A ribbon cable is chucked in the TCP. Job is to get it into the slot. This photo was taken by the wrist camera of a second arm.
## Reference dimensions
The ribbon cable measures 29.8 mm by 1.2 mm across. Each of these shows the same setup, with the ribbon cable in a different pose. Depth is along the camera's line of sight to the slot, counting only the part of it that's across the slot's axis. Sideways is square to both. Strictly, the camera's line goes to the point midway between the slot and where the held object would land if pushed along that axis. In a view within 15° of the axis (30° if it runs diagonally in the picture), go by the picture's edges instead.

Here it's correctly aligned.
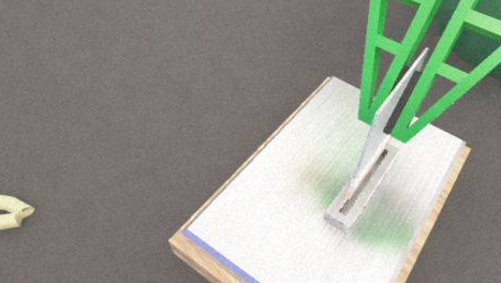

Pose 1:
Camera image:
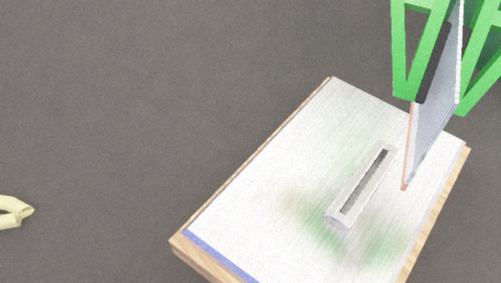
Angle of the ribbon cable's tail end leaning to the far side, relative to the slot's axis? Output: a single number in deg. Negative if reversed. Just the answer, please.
-8

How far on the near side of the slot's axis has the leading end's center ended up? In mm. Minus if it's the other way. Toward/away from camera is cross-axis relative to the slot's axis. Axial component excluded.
1.9

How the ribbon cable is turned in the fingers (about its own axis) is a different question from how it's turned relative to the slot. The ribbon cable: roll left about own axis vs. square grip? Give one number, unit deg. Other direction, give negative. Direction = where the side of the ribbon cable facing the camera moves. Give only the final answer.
-6

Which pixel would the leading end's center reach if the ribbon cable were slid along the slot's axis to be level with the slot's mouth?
(384, 192)

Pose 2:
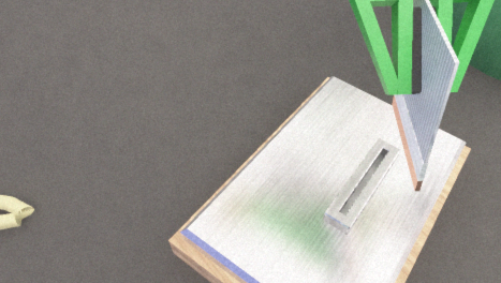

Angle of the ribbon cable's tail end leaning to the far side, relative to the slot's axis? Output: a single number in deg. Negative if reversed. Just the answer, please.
0

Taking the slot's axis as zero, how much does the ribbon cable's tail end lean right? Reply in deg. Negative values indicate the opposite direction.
-8

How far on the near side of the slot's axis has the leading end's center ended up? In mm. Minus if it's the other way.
5.5

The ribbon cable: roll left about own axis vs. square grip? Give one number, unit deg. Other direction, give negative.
0

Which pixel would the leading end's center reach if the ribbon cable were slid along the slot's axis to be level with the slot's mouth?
(378, 199)

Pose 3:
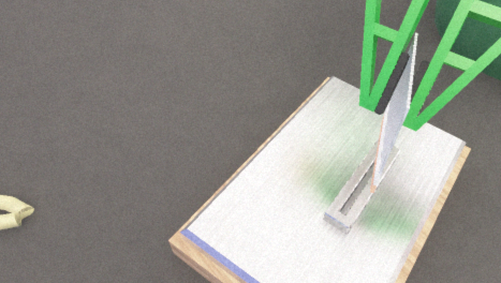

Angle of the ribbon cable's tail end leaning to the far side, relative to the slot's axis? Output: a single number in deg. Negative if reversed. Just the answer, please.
0

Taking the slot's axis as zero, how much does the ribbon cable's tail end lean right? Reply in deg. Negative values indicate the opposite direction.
0

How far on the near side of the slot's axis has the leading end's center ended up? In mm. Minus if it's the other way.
-5.6

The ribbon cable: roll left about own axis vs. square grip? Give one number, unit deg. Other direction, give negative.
-16

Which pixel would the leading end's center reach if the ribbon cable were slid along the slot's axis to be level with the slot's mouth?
(373, 167)

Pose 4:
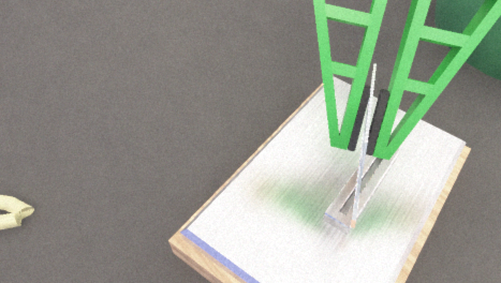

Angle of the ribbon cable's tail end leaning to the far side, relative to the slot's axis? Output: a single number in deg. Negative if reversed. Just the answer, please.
1

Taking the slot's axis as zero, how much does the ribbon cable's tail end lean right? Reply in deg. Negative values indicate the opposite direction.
-7

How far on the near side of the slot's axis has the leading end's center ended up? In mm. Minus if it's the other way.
5.2

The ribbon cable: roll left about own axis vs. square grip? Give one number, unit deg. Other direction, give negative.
0

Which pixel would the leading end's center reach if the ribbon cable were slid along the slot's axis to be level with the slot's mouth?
(356, 189)

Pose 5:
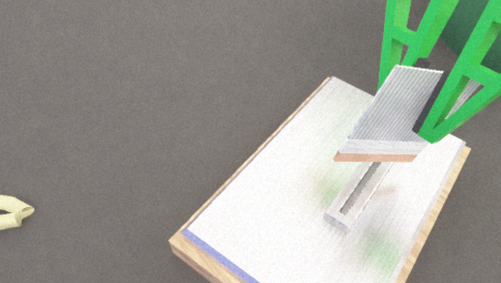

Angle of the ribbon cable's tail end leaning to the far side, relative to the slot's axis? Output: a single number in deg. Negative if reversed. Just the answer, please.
11

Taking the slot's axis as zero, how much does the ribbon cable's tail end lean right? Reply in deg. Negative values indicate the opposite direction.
13

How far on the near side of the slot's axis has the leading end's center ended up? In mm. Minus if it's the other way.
-2.4

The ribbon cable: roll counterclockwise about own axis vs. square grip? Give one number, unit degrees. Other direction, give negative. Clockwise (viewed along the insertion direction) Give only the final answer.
-23

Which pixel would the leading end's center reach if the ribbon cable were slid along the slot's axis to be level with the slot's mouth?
(369, 173)

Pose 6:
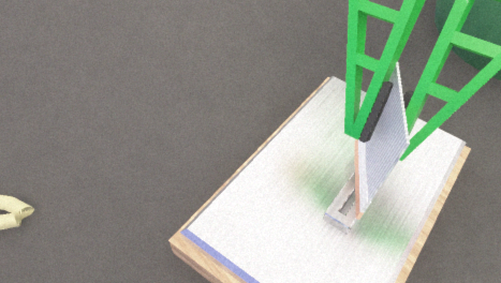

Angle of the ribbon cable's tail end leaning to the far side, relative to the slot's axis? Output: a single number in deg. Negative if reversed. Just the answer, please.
3

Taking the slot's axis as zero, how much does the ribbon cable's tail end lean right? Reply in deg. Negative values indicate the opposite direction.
6

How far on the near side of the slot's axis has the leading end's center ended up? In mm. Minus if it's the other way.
1.8

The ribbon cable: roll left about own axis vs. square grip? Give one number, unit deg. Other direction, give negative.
-30

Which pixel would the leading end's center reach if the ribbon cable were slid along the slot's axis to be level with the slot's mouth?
(356, 180)
